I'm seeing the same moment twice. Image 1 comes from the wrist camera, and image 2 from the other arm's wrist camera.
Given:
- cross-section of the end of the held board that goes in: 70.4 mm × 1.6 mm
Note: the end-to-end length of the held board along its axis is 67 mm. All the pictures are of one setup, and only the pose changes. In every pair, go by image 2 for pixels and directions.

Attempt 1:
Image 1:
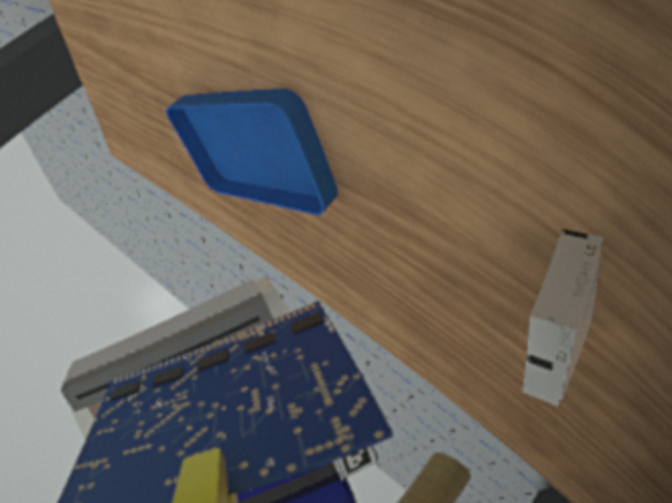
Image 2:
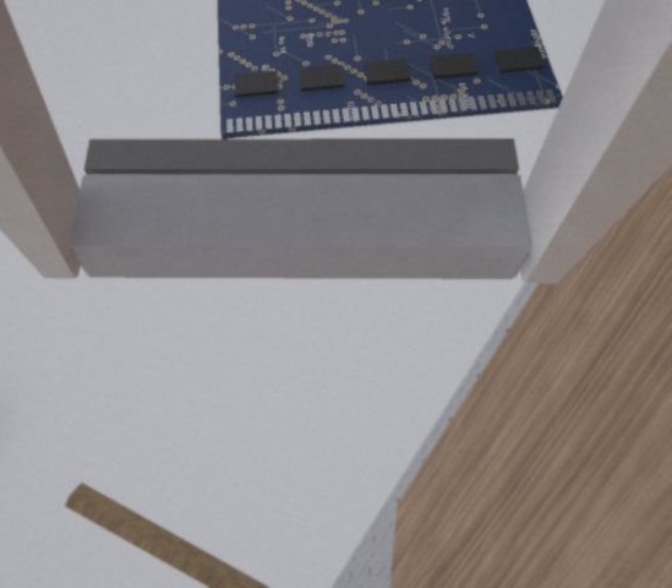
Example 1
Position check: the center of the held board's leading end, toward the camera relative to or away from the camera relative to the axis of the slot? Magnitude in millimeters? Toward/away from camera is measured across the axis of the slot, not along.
away, 5.3 mm
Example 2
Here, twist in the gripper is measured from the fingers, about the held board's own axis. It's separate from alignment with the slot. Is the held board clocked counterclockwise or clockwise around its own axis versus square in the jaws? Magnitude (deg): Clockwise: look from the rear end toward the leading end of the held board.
0 degrees
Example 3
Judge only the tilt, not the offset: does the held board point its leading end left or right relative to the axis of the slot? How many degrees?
right, 5 degrees
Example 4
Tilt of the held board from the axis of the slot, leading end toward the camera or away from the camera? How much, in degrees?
toward, 2 degrees
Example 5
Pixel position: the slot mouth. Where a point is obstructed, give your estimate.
[299, 156]
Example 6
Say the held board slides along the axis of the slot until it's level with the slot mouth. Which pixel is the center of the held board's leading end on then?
[395, 168]
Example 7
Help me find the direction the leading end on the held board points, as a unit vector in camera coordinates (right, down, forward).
[0.07, 0.86, -0.51]
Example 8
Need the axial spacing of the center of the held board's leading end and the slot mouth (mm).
12.0 mm

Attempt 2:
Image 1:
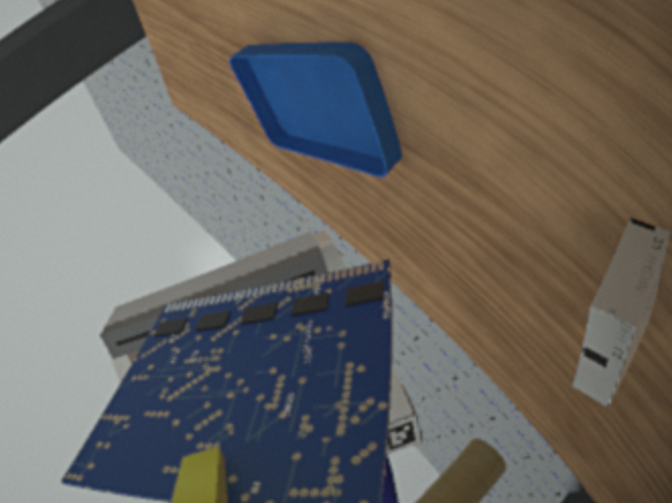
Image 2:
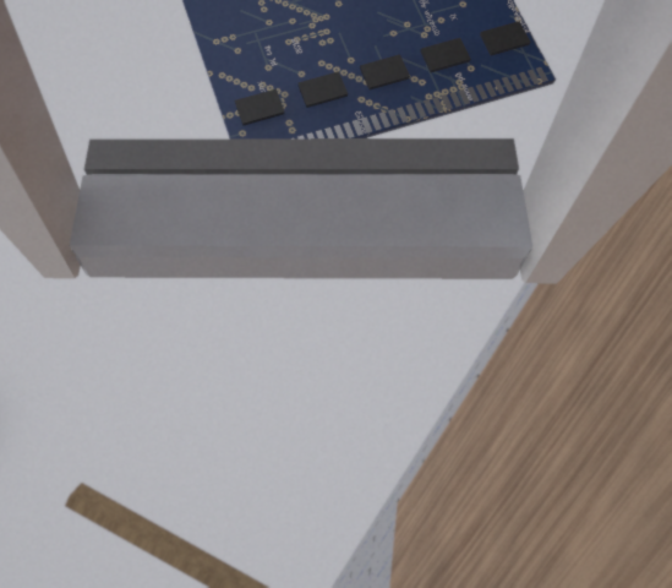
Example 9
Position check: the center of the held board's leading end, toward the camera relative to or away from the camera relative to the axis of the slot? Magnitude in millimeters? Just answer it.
away, 8.8 mm
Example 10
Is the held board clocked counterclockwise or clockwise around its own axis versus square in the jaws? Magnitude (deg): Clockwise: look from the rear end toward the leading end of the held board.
clockwise, 1 degree
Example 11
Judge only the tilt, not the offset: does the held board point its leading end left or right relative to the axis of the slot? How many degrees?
right, 18 degrees
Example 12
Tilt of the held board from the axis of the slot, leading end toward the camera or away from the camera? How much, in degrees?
away, 11 degrees
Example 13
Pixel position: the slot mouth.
[299, 156]
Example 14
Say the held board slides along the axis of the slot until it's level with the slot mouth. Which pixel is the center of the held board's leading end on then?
[406, 178]
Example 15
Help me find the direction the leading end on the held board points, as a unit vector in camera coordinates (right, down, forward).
[0.31, 0.90, -0.32]
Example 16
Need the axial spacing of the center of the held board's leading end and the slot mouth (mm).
13.4 mm

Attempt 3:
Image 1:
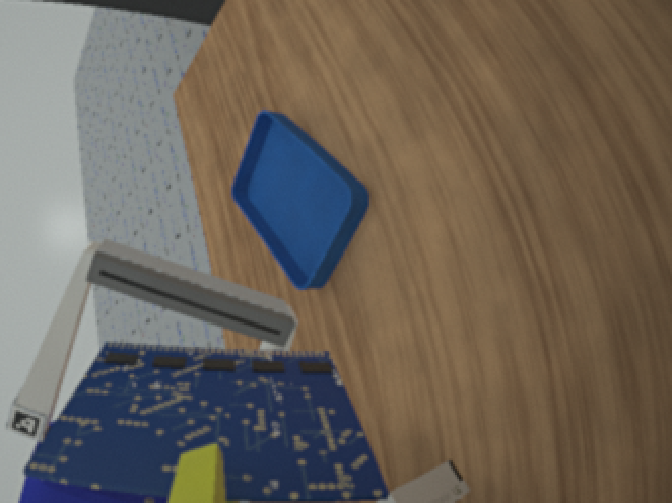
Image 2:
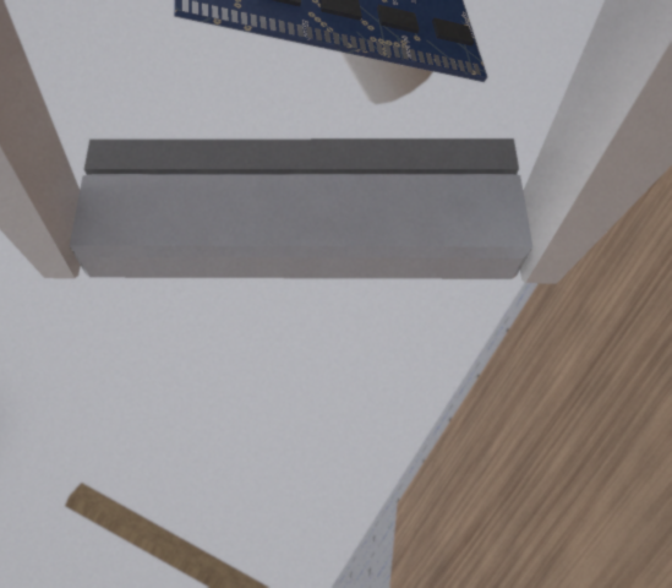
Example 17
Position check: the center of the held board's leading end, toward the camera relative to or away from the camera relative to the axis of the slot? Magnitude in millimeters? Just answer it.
toward, 0.5 mm
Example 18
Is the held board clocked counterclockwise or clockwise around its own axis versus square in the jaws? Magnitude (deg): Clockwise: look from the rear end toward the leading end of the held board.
clockwise, 25 degrees
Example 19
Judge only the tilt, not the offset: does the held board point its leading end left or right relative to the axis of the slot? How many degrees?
right, 5 degrees
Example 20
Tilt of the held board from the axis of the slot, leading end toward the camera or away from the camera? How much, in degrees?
toward, 3 degrees
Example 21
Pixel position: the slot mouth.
[299, 156]
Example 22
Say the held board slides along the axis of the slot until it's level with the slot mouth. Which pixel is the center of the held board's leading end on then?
[344, 153]
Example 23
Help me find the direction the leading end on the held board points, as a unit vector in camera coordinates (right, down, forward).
[0.07, 0.85, -0.52]
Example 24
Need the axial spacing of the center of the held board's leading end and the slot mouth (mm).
27.5 mm

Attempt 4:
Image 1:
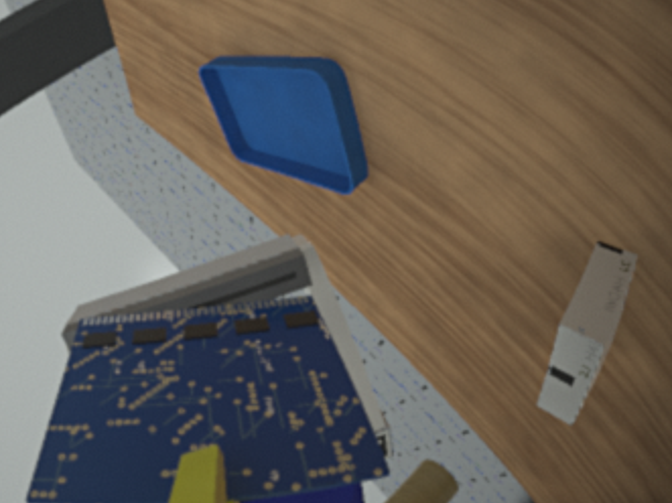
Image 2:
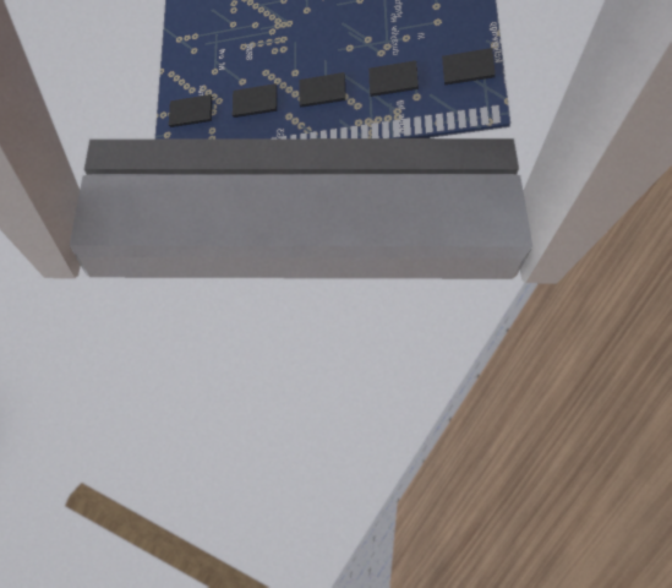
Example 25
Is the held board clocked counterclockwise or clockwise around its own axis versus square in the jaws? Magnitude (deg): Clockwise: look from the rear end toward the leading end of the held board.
clockwise, 19 degrees
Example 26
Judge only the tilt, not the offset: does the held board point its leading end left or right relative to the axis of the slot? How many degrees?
0 degrees
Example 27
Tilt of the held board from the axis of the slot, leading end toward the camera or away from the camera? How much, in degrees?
away, 9 degrees
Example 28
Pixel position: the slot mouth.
[299, 156]
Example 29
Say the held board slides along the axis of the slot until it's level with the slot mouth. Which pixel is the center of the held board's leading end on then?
[320, 156]
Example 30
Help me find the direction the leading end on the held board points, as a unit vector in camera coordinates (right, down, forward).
[-0.01, 0.94, -0.33]
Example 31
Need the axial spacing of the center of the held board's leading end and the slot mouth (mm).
1.2 mm

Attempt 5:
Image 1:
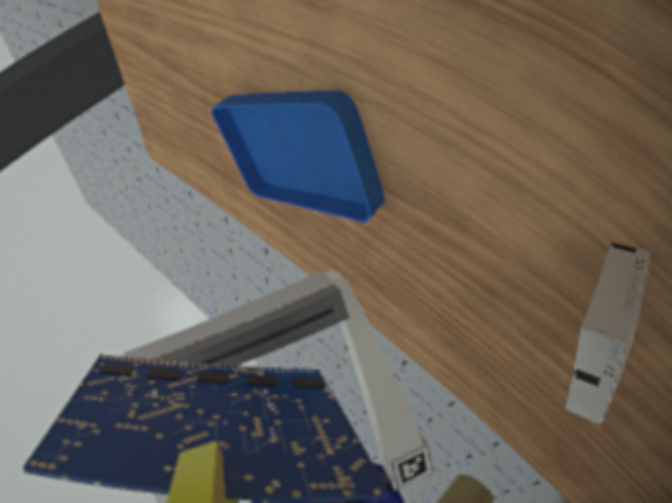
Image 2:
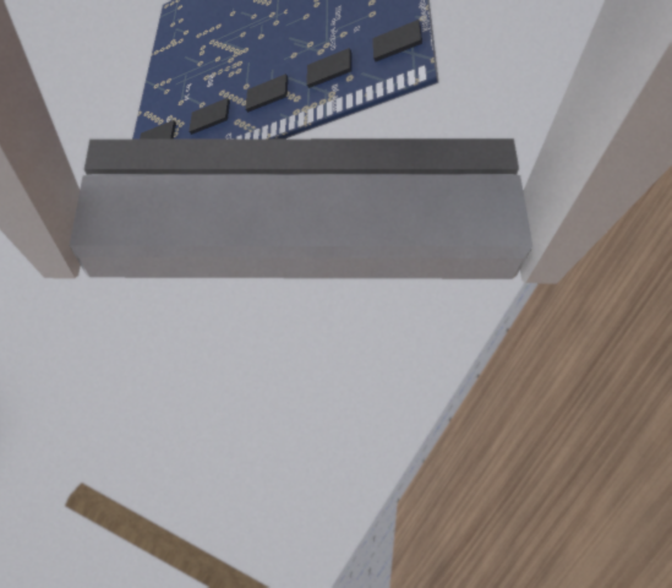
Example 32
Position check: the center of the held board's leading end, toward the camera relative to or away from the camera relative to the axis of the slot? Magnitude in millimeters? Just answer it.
away, 0.3 mm
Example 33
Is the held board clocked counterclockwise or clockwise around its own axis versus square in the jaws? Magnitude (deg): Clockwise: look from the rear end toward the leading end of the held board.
clockwise, 28 degrees
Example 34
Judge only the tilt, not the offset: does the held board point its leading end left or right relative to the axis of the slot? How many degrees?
left, 2 degrees
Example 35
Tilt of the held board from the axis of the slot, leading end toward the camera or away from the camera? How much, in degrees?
toward, 5 degrees
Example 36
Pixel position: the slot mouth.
[299, 156]
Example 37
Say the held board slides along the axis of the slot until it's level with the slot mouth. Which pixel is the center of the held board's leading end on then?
[262, 156]
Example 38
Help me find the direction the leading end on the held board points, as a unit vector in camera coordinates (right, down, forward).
[-0.04, 0.83, -0.55]
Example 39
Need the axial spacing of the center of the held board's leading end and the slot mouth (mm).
2.8 mm

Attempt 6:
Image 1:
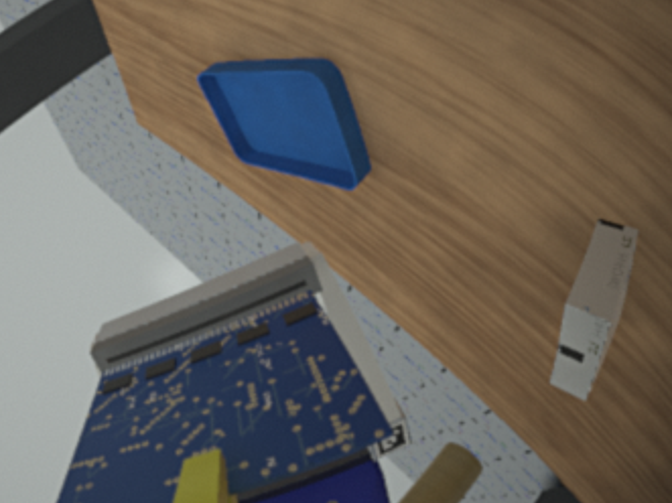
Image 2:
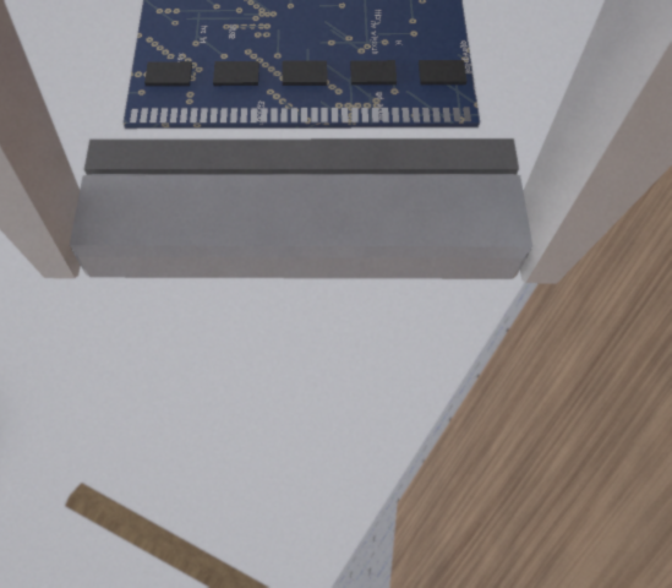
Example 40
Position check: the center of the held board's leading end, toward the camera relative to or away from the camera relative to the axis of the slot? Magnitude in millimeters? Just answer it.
0.0 mm
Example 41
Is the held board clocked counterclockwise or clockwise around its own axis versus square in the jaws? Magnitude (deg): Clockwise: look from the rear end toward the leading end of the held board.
0 degrees
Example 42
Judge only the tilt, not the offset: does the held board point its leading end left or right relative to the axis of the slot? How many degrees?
0 degrees
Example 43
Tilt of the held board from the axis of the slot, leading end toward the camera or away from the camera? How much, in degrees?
0 degrees
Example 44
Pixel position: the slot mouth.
[299, 156]
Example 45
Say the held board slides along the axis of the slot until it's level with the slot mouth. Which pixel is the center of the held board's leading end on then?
[299, 156]
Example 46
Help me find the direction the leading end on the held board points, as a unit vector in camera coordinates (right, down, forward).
[-0.02, 0.88, -0.47]
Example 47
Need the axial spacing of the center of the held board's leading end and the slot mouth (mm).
7.4 mm
